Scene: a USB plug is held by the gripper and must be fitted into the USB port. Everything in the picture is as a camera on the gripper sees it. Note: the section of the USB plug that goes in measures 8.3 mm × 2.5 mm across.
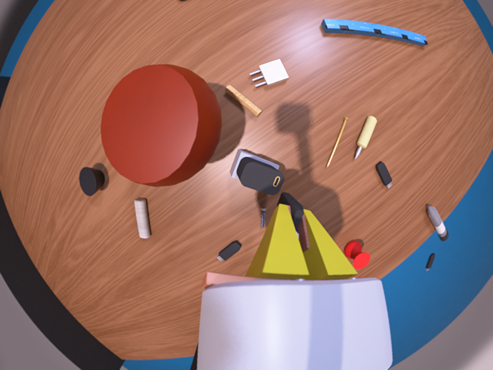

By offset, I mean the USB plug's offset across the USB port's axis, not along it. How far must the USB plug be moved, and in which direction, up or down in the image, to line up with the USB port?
4.7 mm up

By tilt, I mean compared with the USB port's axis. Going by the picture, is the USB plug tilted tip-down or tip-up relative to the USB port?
tip-down

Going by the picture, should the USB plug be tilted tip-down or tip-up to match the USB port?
tip-up

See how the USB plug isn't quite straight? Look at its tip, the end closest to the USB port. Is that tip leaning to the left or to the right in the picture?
Right

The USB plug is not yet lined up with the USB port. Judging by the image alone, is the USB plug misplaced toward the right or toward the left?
Toward the left
